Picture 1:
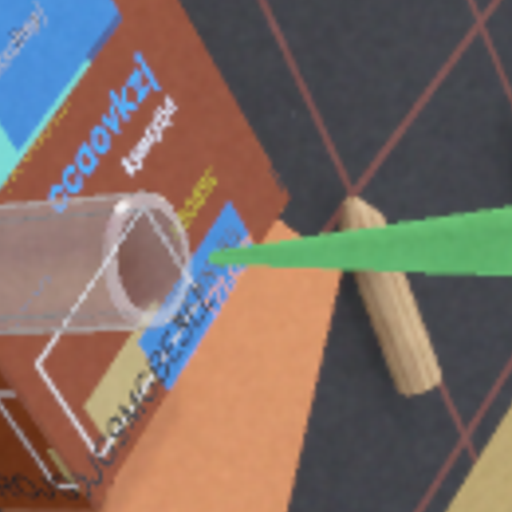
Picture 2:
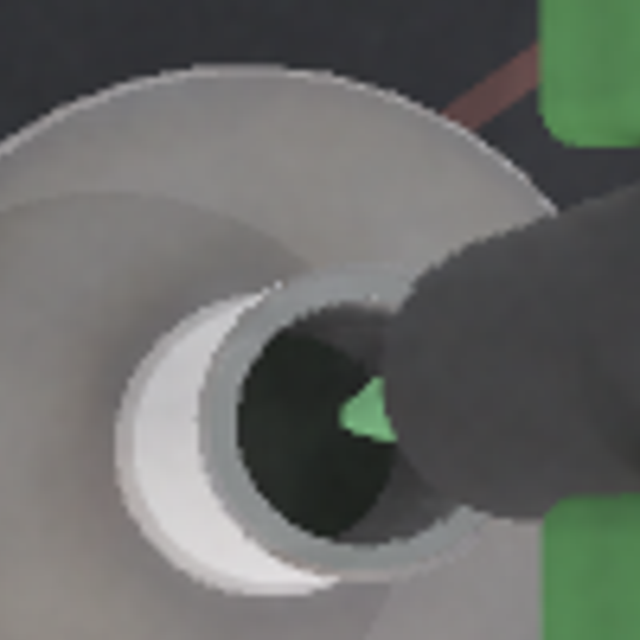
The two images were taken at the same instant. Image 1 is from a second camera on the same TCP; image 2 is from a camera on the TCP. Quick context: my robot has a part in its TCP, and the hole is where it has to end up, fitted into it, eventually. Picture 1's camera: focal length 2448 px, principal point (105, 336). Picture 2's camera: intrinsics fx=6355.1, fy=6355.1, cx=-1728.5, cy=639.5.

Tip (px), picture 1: (213, 257)
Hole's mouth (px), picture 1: (151, 260)
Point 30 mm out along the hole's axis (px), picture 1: (475, 239)
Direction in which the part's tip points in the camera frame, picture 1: [-0.73, 0.02, 0.69]
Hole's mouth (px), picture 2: (364, 422)
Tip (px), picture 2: (357, 415)
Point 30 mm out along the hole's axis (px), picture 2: (469, 397)
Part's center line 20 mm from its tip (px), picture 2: (458, 392)
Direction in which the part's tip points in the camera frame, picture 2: [0.17, 0.00, 0.99]
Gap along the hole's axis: 5.7 mm
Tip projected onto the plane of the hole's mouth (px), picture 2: (340, 420)
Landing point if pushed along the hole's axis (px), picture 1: (157, 261)

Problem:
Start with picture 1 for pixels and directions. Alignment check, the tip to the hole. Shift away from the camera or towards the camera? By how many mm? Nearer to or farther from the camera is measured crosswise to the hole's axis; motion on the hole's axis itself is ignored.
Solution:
0.8 mm towards

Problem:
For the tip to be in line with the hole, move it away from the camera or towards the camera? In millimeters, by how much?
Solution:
0.8 mm towards

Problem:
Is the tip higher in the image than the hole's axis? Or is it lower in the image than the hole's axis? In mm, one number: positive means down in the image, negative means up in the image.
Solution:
0.1

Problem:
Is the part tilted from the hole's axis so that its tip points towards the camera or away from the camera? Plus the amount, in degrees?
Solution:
2.8° away

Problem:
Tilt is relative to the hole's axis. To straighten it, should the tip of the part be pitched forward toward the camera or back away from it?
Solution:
The tip should be pitched forward toward the camera.
